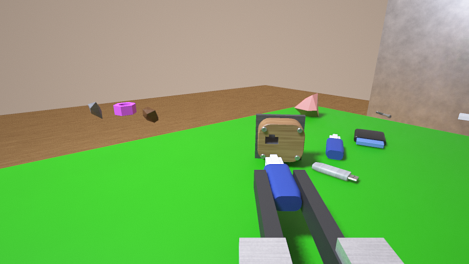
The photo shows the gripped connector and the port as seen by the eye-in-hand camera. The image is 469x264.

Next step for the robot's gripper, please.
Tilt the gripped connector's back end 6 deg left, pivoting on its tip. Move the gripped connector 1.2 mm right and 0.8 mm closer to the camera. Then guide it straight in.
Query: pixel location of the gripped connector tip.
(272, 161)
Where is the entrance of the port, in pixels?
(271, 140)
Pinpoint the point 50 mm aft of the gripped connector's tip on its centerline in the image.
(286, 200)
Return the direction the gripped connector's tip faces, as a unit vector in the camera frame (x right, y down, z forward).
[0.00, -0.33, 0.95]
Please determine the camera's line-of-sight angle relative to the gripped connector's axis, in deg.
28 deg
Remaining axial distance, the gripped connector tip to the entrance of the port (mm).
Hard to tell at this size: probably 23 to 46 mm. A closer look would help.
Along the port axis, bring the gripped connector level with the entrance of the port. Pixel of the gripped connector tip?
(270, 141)
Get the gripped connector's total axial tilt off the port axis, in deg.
6 deg
